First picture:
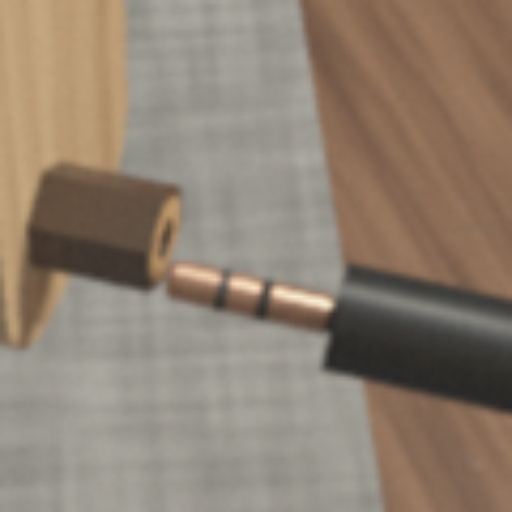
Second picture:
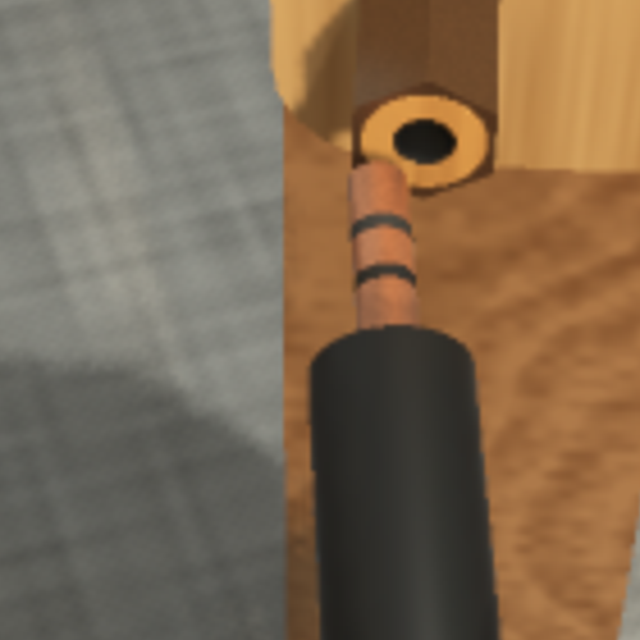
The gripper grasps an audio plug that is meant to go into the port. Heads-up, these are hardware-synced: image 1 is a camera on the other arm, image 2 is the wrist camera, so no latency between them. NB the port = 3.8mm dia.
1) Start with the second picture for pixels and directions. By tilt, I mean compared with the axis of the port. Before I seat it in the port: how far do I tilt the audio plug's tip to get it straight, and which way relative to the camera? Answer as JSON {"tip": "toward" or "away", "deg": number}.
{"tip": "away", "deg": 6}
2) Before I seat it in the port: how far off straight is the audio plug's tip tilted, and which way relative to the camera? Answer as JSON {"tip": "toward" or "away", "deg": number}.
{"tip": "toward", "deg": 6}
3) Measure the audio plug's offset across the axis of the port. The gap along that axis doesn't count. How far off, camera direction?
1.7 mm too far from the camera.
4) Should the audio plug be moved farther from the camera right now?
No
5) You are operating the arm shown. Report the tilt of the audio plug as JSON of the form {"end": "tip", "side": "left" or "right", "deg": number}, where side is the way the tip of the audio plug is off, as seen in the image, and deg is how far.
{"end": "tip", "side": "left", "deg": 5}
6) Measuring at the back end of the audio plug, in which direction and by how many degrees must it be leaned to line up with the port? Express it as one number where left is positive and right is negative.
+5°
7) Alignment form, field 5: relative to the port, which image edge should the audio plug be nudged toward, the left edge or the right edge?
Right edge
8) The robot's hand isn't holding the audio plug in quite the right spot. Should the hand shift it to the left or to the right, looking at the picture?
It should shift it to the right.
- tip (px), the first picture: (168, 278)
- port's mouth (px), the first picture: (165, 239)
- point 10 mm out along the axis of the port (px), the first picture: (280, 264)
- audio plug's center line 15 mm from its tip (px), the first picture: (345, 319)
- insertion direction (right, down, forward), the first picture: [-0.92, -0.23, 0.32]
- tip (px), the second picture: (376, 174)
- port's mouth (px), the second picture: (424, 141)
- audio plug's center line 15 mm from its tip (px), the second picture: (392, 388)
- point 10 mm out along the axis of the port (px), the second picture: (420, 267)
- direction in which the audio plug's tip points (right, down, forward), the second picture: [-0.10, -0.82, 0.57]
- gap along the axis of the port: 1.2 mm
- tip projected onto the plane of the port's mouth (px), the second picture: (377, 159)
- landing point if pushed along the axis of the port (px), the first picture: (155, 275)
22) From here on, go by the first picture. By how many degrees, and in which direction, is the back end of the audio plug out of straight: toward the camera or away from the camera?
8°, away from the camera
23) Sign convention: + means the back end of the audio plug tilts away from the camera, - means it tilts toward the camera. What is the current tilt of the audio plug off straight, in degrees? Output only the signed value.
+8
